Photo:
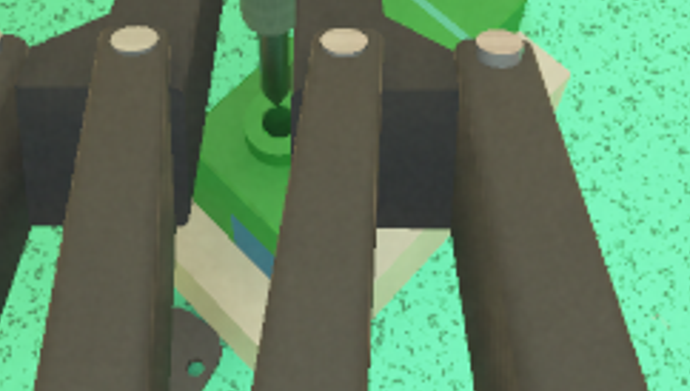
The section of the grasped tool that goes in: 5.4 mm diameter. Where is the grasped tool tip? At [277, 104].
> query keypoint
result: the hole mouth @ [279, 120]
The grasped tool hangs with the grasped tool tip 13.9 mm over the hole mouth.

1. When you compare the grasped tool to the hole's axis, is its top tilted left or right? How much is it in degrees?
0.1° left
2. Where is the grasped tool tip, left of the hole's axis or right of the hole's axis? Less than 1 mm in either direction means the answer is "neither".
neither
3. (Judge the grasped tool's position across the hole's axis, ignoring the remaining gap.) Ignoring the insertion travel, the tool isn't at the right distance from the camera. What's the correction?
Move it farther from the camera.
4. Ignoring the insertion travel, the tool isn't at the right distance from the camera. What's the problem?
It's too close to the camera.
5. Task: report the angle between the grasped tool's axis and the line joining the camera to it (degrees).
23.8
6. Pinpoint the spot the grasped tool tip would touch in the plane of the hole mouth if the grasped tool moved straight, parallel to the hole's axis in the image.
[278, 134]
